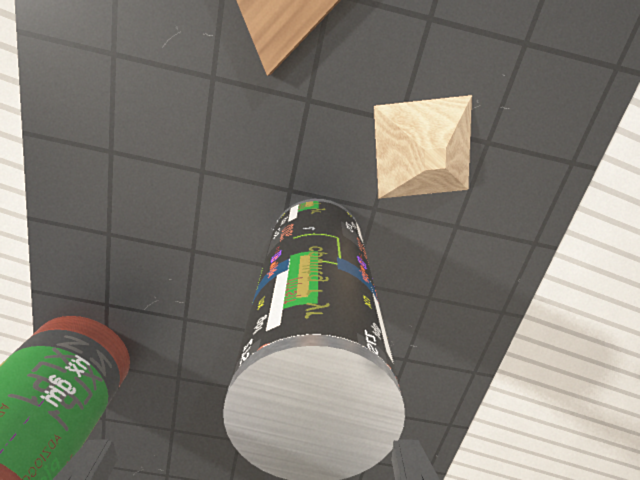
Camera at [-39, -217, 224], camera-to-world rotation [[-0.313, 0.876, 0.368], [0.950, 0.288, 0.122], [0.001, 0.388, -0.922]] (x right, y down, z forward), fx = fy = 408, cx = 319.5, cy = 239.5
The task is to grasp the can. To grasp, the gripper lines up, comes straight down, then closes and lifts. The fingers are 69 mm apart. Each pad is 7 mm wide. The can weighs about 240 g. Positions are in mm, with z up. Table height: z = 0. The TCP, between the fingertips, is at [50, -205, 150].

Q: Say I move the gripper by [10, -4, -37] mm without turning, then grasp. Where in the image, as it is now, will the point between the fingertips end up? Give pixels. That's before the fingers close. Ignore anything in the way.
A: [250, 373]

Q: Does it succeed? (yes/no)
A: no

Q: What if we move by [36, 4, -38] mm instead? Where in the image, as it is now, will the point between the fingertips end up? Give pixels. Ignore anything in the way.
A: [254, 430]

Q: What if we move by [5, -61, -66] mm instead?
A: [121, 274]
